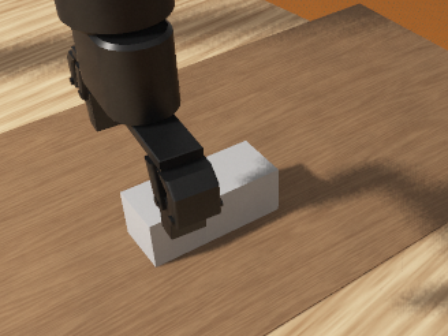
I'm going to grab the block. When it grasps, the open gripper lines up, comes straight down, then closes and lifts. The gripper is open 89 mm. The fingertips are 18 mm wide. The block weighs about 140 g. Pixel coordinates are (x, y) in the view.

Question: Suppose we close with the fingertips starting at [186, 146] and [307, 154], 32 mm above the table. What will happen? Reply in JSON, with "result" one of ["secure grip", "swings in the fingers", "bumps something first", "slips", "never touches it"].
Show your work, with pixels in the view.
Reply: Way in: clear.
The fingers overlap it by 5 mm from their tips.
They meet a corner or a slope.
That's too steep for friction to hold.
Answer: {"result": "slips"}
